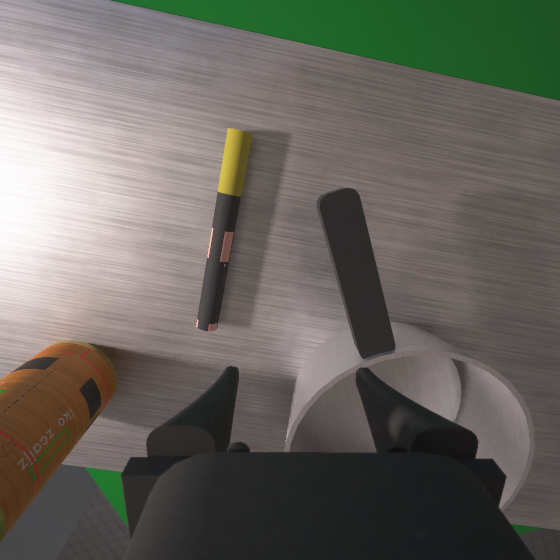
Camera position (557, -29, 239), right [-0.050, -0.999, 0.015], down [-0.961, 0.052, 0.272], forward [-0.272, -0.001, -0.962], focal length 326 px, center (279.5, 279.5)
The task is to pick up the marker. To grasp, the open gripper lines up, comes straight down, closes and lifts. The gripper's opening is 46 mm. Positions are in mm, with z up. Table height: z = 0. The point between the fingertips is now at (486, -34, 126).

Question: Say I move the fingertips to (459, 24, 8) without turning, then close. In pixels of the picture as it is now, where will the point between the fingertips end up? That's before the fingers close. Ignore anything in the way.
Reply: (212, 324)

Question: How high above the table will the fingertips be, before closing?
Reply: 8 mm

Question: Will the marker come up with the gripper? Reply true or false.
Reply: true

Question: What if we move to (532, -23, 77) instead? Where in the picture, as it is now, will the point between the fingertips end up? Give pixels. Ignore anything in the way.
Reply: (264, 239)

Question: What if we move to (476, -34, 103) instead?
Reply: (295, 367)

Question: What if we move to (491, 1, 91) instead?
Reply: (220, 330)

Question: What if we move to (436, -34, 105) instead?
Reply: (298, 440)

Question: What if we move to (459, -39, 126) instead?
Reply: (312, 430)

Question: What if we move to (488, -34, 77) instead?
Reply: (291, 321)

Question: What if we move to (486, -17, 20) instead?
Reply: (263, 292)

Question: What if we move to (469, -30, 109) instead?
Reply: (287, 388)
